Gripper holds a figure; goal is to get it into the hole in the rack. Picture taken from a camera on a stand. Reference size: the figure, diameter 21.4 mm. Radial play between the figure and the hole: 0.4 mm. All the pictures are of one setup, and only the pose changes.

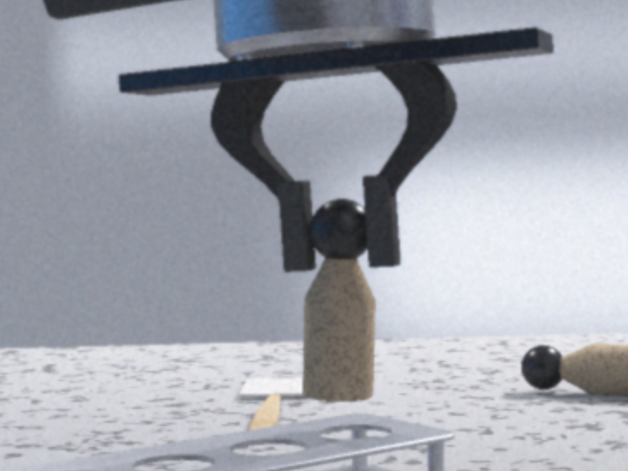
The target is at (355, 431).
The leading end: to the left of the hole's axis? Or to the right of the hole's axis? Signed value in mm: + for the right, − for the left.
-5
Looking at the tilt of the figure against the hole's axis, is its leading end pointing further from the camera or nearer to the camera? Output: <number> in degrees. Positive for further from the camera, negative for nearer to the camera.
1
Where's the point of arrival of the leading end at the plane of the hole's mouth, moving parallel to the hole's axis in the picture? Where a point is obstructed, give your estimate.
(338, 430)

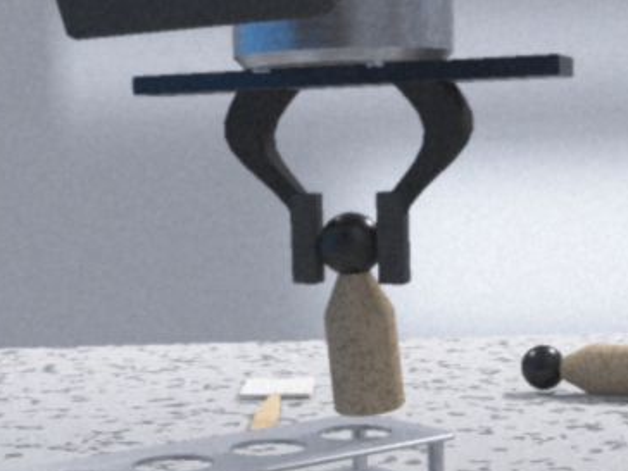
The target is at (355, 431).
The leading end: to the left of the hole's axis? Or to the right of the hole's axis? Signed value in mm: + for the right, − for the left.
5
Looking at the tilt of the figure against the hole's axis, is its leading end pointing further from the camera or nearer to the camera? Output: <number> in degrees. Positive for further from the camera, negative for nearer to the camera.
5
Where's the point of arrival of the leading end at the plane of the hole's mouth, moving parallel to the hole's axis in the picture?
(370, 429)

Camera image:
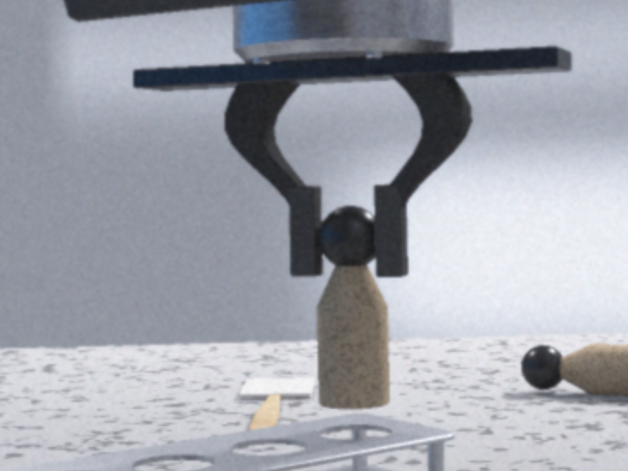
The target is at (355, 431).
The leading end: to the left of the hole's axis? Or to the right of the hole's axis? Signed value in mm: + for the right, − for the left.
0
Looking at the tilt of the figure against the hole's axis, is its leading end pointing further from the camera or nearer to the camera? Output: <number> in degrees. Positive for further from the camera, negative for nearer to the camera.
0
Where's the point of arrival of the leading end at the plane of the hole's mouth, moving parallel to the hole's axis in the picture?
(355, 431)

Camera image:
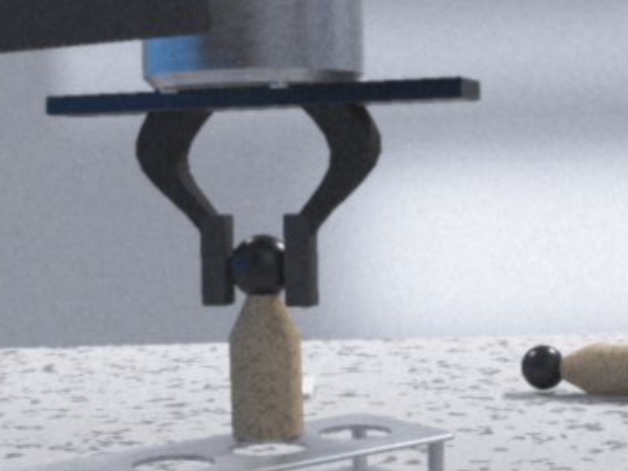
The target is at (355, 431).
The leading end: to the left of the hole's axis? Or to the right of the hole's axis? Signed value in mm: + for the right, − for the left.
-26
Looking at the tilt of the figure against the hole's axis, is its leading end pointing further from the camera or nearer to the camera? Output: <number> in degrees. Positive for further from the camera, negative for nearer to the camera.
-2
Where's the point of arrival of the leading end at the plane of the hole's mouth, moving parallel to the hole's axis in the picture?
(268, 435)

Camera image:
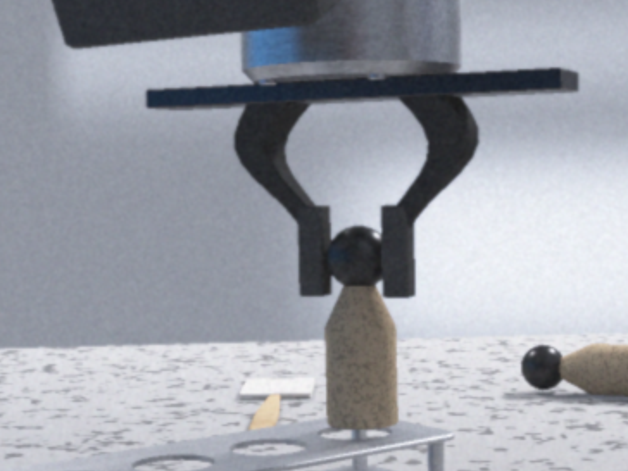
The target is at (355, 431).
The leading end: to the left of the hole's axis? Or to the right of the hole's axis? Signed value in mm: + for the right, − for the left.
2
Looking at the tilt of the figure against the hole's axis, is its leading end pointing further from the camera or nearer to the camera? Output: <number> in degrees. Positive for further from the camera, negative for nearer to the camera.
0
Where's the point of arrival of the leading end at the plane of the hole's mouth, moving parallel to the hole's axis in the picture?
(362, 431)

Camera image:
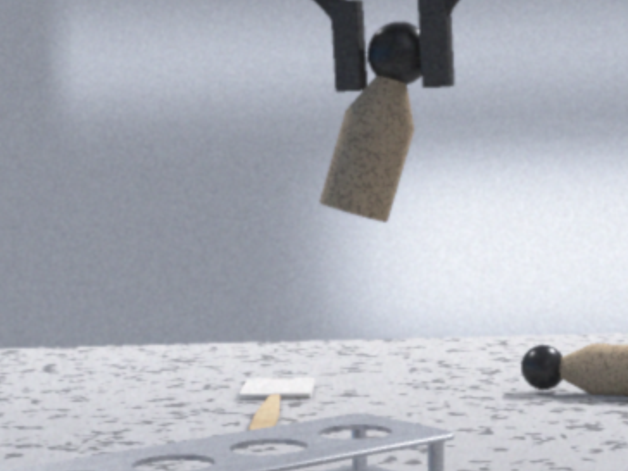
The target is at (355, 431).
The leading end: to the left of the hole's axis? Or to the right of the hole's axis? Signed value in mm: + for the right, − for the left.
1
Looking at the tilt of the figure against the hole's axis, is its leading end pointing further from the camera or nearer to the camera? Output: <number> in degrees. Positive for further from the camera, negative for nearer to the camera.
1
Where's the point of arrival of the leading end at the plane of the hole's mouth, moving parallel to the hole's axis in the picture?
(358, 430)

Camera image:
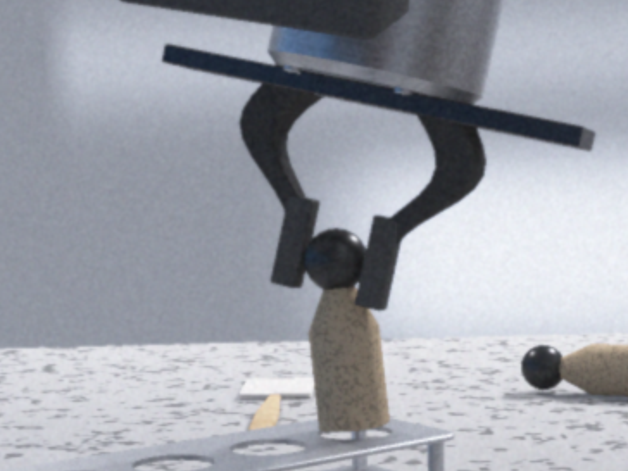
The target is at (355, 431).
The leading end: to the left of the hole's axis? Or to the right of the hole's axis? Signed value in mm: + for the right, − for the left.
0
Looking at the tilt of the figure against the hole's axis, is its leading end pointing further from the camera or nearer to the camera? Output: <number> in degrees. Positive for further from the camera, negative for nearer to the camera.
-2
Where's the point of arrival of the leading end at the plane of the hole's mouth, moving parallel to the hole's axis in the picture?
(354, 431)

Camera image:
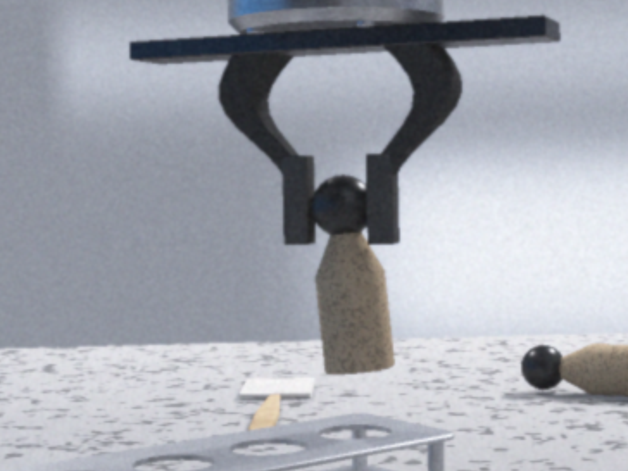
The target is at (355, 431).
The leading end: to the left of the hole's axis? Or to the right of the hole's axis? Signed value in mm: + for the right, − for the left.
2
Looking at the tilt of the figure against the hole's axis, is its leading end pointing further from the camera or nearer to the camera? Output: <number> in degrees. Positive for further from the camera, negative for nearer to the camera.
-2
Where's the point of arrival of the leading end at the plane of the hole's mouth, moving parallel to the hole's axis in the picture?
(361, 428)
